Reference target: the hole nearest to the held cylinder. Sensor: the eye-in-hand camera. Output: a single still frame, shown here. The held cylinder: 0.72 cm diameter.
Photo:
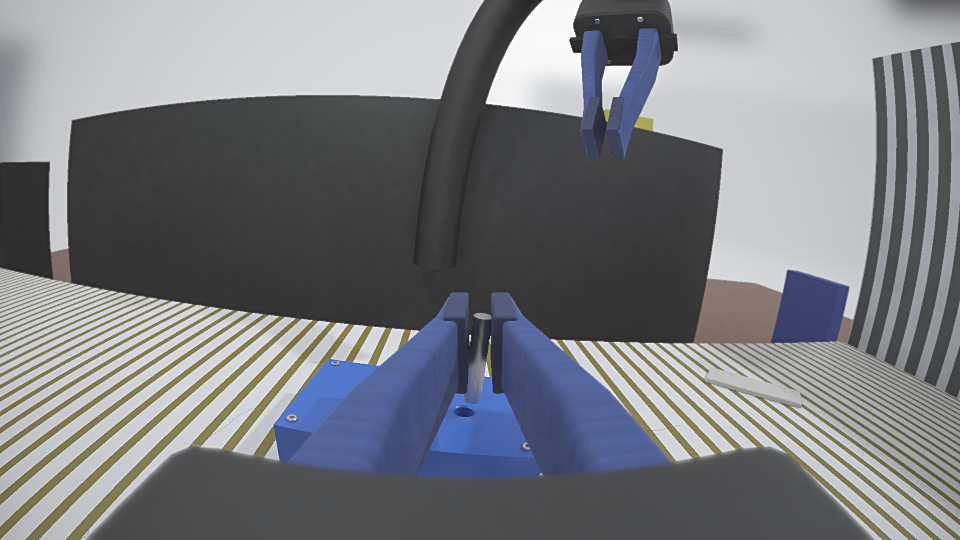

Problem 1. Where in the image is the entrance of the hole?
[464, 410]

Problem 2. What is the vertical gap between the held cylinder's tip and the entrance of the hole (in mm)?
7.2 mm

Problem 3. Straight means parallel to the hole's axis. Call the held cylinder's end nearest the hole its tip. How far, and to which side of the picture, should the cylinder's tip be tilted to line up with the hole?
2° to the right

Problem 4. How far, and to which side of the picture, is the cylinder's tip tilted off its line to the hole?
2° to the left

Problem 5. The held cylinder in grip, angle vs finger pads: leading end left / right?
Left

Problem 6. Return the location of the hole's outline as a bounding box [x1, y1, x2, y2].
[454, 405, 474, 416]

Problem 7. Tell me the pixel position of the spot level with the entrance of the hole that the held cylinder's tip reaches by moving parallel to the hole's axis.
[470, 414]

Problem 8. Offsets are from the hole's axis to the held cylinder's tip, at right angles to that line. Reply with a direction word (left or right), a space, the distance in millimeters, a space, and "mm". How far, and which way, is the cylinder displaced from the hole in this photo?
right 2.6 mm

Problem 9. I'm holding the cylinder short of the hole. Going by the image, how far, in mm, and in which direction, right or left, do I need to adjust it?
2.6 mm, left

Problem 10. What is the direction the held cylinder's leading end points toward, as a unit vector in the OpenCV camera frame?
[-0.13, 0.97, 0.21]

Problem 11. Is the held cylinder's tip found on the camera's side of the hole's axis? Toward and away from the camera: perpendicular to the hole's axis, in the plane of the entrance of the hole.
Yes

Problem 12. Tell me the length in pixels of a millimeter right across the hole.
2.4

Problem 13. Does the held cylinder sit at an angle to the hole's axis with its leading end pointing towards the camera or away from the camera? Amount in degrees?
Away, 1°

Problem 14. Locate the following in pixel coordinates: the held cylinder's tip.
[471, 399]

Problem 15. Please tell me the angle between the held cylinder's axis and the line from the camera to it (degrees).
60°
